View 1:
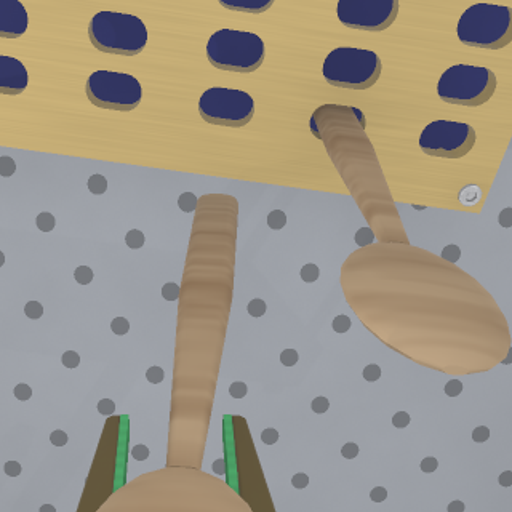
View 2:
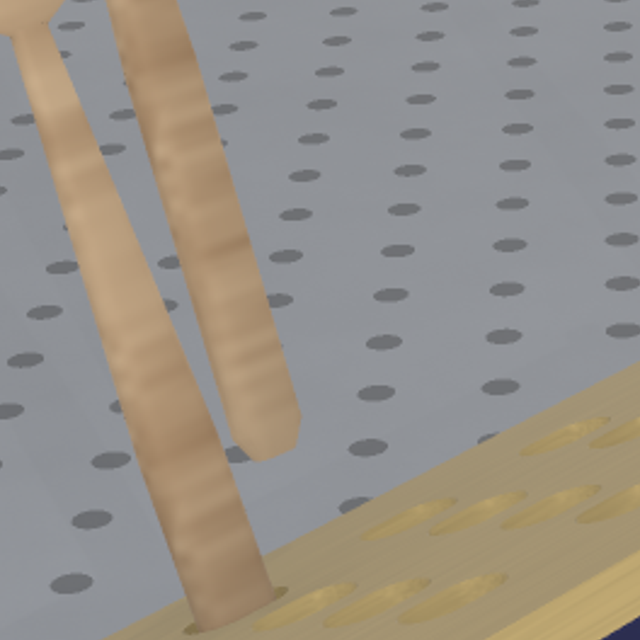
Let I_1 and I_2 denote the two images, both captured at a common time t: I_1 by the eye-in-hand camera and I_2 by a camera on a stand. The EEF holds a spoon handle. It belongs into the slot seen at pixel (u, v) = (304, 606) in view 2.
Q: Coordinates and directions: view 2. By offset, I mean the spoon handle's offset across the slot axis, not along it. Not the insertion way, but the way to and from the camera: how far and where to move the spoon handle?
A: 48.8 mm closer to the camera
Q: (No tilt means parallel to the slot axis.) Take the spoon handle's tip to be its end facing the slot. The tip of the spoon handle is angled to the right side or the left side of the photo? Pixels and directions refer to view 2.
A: It is angled to the left side.
